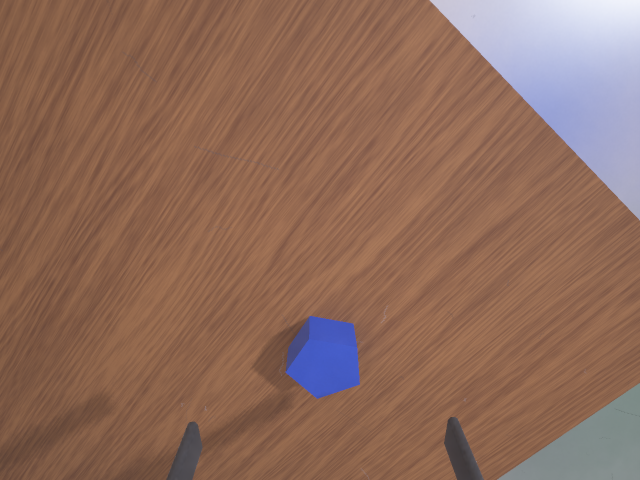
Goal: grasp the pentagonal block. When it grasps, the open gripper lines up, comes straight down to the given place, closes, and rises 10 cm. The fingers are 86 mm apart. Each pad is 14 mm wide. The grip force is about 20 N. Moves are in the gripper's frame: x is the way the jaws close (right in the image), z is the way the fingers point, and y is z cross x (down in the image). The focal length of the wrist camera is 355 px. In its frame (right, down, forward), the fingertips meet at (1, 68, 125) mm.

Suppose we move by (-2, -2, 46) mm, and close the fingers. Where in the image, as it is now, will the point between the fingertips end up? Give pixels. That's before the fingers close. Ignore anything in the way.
(318, 342)

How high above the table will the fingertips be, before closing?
8 mm

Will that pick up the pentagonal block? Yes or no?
Yes

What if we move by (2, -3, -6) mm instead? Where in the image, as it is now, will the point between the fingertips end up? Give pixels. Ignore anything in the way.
(330, 440)

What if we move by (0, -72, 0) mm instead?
(319, 244)

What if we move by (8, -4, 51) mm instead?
(337, 332)

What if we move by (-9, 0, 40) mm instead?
(302, 354)

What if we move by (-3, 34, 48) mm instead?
(316, 395)
